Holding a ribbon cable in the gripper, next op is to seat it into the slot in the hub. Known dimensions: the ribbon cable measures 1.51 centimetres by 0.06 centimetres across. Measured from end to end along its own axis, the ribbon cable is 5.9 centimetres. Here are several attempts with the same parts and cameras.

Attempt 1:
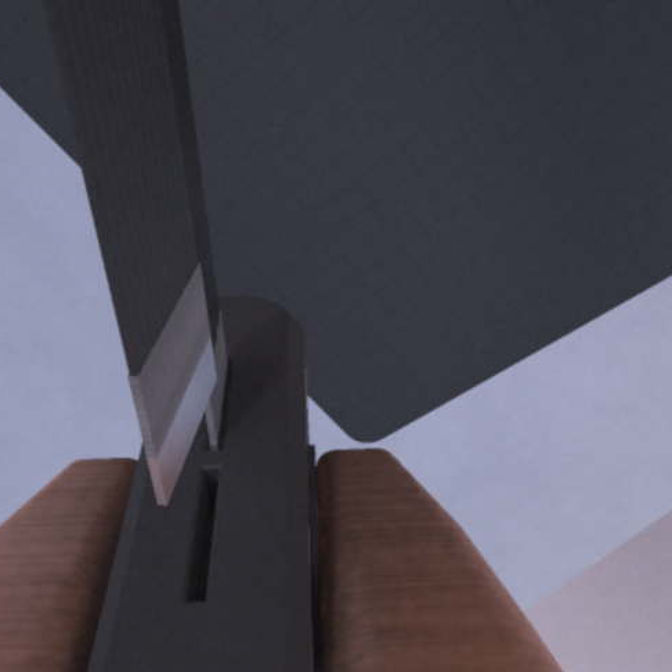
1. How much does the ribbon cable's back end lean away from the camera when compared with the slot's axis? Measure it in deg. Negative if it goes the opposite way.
0
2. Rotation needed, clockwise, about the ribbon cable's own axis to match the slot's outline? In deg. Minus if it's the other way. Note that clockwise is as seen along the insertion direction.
-8

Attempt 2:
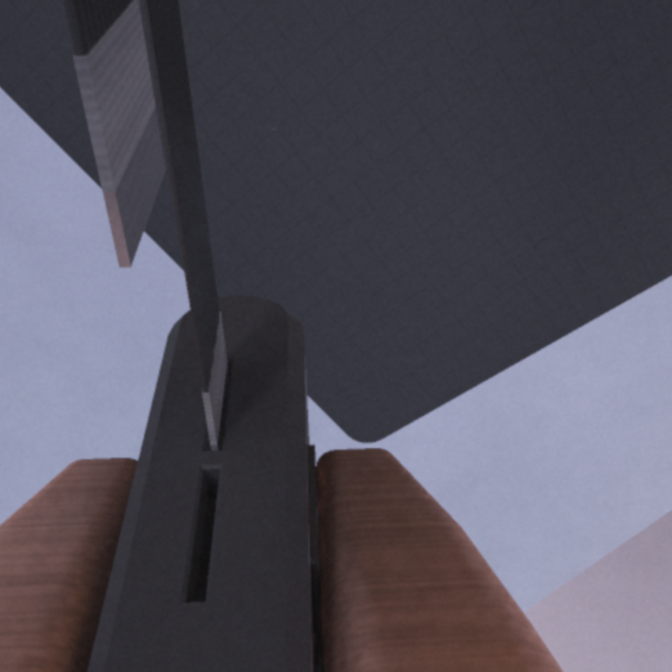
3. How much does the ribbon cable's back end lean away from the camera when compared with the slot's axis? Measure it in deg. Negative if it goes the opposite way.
0
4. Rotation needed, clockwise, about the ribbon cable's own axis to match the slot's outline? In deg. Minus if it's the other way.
0

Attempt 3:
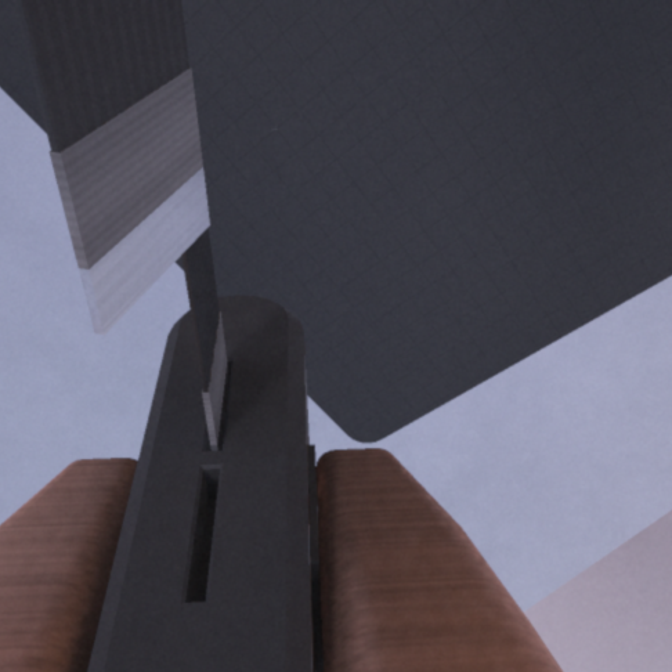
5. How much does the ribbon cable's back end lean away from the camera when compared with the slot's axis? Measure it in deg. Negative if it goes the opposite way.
-2
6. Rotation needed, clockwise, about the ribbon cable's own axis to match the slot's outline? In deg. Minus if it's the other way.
-19

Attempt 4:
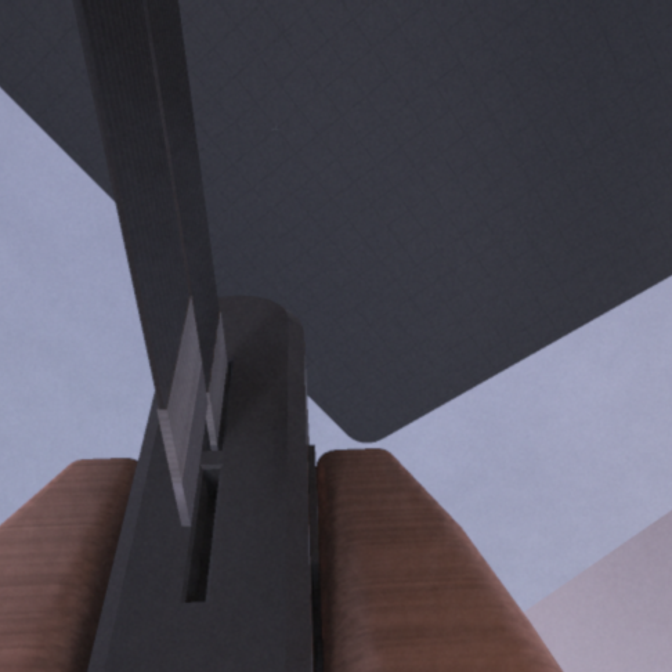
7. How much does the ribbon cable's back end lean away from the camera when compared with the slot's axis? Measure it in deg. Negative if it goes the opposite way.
0
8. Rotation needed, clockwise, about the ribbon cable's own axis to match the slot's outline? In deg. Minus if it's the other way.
0

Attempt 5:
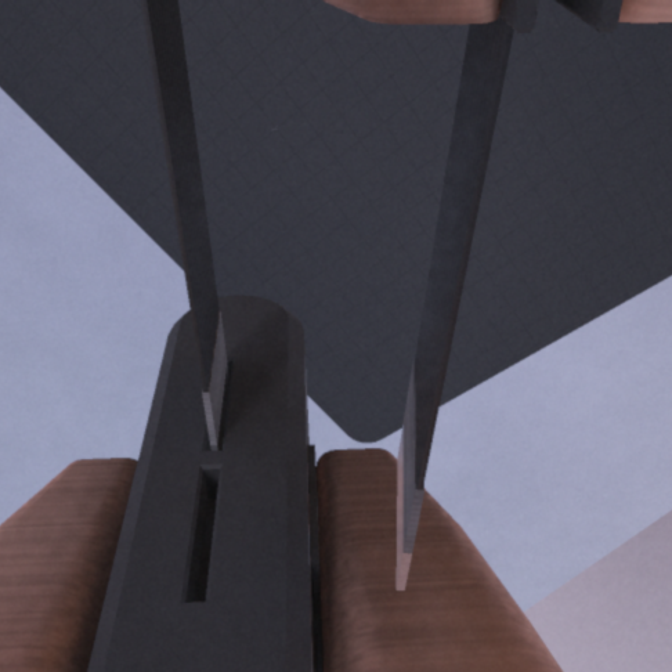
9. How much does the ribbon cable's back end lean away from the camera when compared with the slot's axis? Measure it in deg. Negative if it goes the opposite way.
-2
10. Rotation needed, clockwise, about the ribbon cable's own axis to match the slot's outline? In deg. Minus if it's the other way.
-6

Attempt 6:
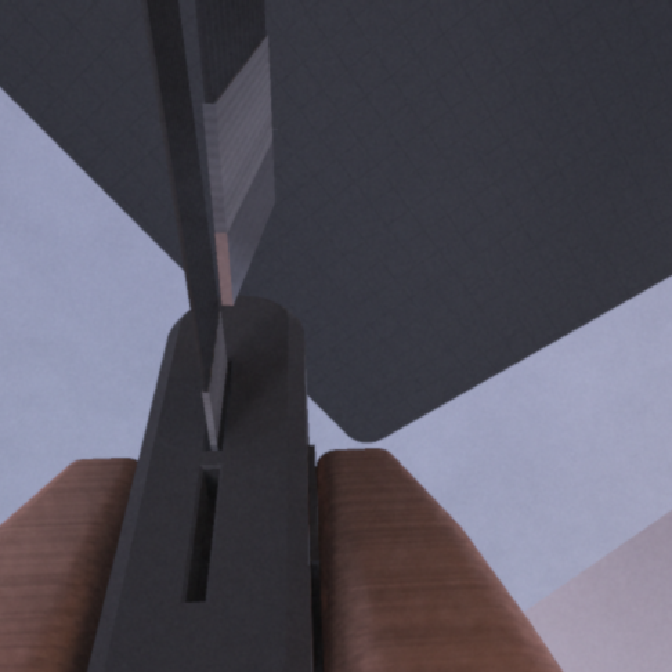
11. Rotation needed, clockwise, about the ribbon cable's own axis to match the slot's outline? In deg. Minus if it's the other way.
-8

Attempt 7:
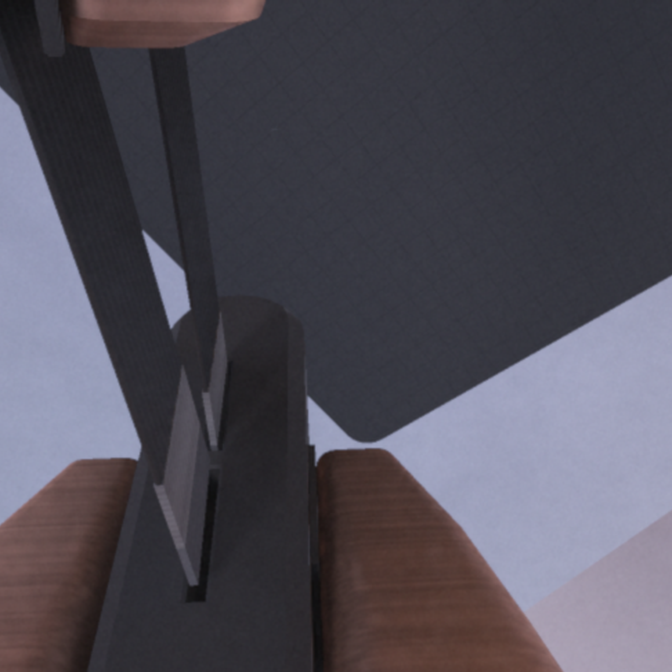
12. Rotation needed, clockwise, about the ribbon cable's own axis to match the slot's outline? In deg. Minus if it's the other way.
1

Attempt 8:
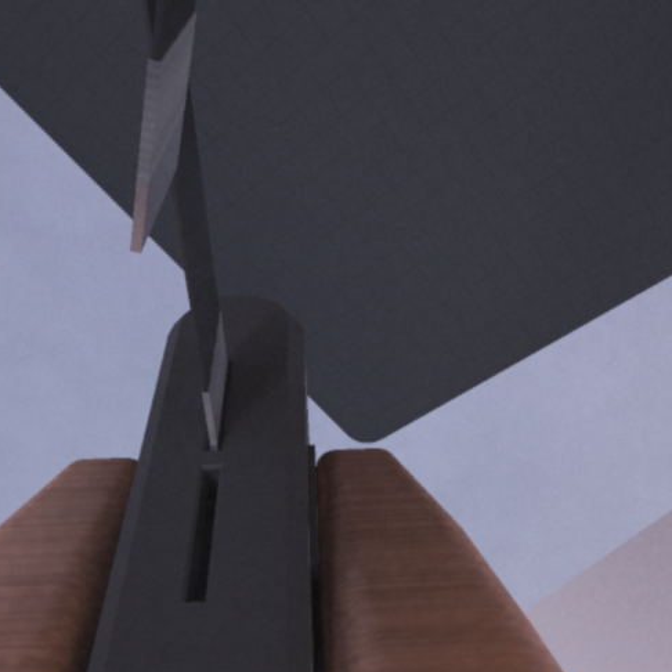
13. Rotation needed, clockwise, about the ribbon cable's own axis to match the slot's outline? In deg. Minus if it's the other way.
-1
